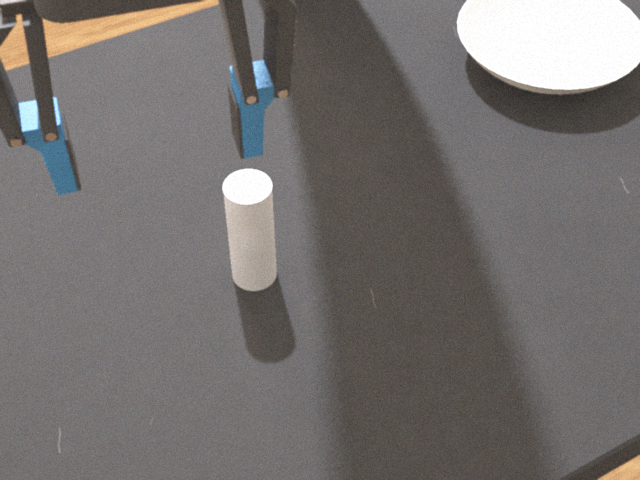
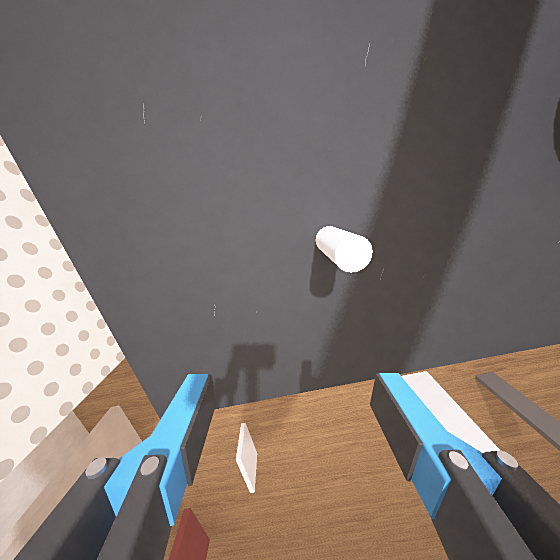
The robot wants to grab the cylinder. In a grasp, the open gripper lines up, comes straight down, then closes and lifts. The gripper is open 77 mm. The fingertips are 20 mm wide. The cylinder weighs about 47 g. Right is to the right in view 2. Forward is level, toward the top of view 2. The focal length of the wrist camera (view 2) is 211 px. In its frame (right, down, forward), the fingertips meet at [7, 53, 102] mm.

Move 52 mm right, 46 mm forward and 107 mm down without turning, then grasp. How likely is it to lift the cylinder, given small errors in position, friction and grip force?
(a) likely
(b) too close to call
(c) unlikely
a

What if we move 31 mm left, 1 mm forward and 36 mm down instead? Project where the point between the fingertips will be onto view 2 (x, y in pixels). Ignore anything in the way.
[240, 344]

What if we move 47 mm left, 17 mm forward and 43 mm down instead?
[215, 316]

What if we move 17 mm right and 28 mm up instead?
[348, 451]

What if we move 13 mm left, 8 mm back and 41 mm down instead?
[269, 350]

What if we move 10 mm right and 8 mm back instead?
[313, 402]

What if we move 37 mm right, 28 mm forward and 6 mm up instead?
[385, 347]

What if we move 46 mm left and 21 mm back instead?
[204, 422]

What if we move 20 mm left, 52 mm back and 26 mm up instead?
[251, 529]
